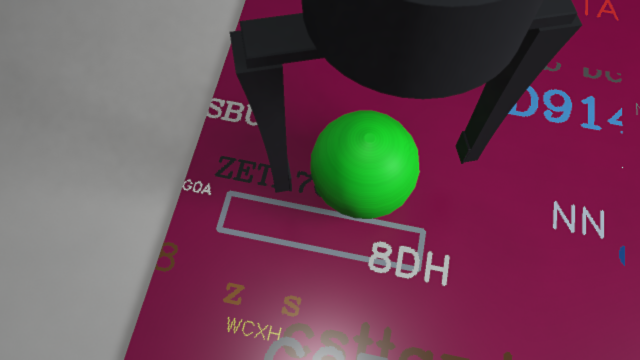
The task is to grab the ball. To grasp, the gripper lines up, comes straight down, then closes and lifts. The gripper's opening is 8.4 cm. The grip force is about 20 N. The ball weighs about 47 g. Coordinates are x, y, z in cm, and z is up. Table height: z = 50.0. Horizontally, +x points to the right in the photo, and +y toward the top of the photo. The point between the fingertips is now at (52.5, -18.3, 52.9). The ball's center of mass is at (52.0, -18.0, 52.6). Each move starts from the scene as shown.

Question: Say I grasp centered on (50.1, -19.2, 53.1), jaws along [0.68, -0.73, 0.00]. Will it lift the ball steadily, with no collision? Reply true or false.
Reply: false

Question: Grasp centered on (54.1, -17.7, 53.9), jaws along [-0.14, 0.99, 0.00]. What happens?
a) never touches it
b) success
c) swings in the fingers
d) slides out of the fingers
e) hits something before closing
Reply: d

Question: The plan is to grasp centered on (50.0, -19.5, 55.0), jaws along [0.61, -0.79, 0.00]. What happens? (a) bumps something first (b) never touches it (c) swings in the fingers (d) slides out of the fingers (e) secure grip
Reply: b

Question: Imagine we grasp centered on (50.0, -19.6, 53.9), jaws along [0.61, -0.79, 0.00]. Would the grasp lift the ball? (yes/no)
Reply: no

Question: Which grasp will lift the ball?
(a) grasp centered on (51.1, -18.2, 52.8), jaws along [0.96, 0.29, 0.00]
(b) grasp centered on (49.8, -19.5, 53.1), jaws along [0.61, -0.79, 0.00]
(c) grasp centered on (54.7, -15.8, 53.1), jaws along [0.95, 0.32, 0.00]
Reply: (a)

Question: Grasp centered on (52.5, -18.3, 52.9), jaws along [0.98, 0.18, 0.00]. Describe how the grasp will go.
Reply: It's held firmly, and lifts cleanly.

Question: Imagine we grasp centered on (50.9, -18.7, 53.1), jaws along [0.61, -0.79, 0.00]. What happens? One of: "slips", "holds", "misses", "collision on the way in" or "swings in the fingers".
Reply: holds

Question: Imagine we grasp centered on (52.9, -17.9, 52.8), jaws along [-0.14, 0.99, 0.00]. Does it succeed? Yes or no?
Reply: Yes
